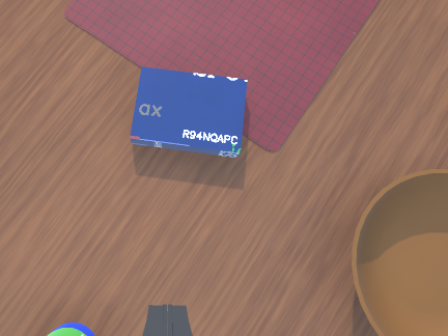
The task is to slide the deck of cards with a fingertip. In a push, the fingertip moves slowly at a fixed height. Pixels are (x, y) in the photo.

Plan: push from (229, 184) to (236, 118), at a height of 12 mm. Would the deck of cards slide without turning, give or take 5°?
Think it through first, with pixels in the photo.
In the photo, it goes mostly up.
The center of mass is at (188, 112).
The push's line passes right of the center of mass.
Pushing up, right of the center of mass, turns it counterclockwise.
Answer: No
